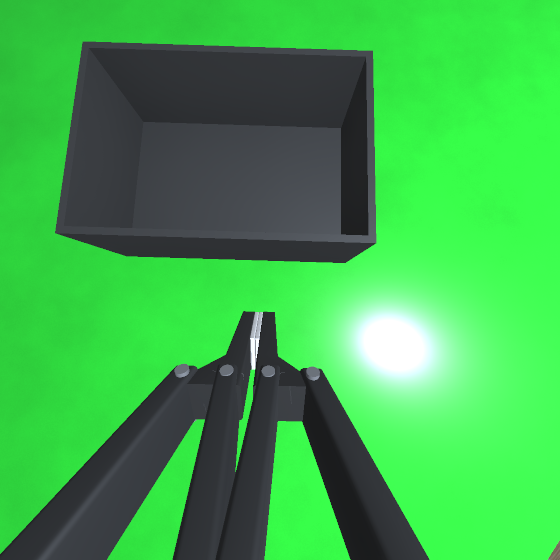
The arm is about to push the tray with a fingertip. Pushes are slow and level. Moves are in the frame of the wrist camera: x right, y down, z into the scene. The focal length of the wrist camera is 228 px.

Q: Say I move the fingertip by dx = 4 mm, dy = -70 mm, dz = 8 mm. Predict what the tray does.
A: It slides, and turns counterclockwise by about 10° (seen from above).

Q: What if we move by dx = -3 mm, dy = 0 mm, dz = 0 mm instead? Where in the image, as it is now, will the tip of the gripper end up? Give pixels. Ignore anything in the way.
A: (252, 326)

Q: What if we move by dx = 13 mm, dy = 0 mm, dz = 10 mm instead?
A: (284, 322)

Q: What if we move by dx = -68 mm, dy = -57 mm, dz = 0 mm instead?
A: (128, 217)

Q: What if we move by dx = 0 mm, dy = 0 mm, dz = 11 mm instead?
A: (261, 322)

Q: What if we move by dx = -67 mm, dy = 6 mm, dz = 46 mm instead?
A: (173, 321)

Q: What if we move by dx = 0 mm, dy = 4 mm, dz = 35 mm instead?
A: (263, 321)
